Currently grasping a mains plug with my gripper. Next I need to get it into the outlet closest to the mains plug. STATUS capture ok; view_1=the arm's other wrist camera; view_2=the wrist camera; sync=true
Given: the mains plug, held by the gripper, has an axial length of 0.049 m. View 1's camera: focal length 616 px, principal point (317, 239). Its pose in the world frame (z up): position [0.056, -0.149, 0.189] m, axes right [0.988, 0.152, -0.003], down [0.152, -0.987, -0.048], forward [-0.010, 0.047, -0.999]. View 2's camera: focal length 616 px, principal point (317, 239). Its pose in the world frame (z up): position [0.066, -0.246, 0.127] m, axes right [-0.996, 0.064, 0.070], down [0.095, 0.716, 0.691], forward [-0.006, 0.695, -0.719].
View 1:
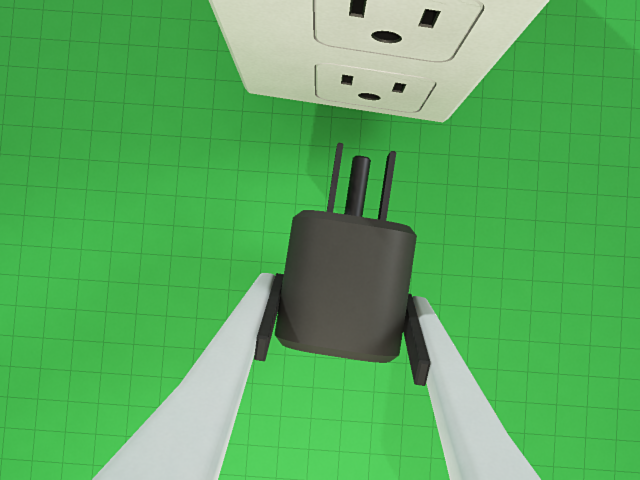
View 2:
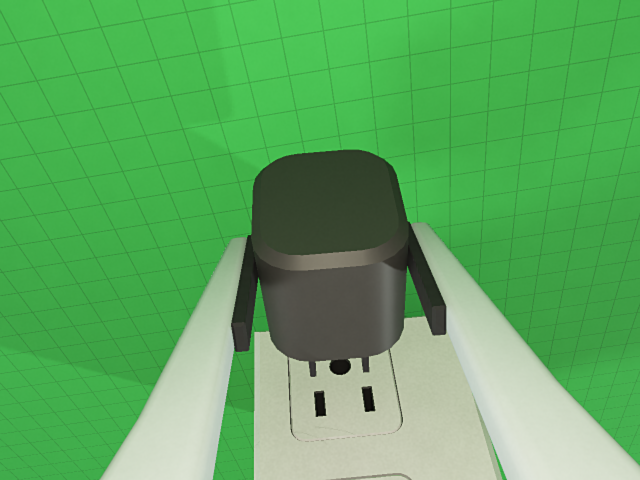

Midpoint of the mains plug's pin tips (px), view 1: (364, 153)
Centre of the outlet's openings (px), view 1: (371, 90)
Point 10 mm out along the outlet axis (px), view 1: (365, 129)
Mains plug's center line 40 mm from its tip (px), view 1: (340, 311)
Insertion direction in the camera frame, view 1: [0.15, -0.99, 0.05]
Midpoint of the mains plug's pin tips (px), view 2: (337, 347)
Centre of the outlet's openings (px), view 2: (342, 384)
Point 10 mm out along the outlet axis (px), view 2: (340, 362)
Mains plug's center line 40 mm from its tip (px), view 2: (329, 231)
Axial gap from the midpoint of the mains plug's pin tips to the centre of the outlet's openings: 15.9 mm
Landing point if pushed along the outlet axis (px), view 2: (339, 382)
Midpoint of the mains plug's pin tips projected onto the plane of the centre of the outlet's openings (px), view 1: (373, 91)

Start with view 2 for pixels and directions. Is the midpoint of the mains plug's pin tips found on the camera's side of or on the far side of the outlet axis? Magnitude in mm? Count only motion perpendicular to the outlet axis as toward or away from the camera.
Far side, 0.6 mm

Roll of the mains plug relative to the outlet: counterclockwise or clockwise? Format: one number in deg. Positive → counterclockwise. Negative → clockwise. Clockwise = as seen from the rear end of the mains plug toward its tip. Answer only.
-1

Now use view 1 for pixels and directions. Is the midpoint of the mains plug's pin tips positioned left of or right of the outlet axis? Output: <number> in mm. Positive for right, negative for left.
0.6

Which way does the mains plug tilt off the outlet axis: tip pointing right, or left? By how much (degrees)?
0°
